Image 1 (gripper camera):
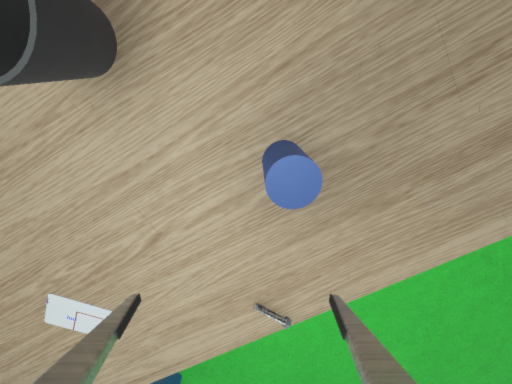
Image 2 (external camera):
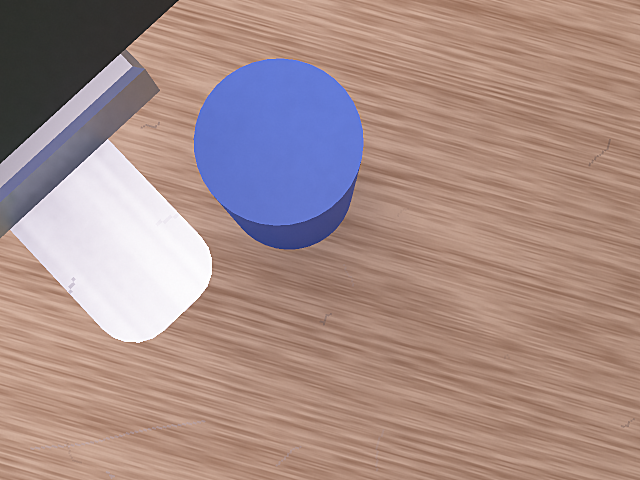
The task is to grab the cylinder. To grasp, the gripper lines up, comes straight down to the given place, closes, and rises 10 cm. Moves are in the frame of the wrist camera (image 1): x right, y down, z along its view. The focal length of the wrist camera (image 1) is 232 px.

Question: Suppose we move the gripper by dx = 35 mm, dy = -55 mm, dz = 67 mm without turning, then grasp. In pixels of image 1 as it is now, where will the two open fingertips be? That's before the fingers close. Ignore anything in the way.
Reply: (231, 183) and (347, 184)

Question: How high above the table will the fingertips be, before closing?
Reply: 61 mm

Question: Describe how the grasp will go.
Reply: It's held firmly, and lifts cleanly.
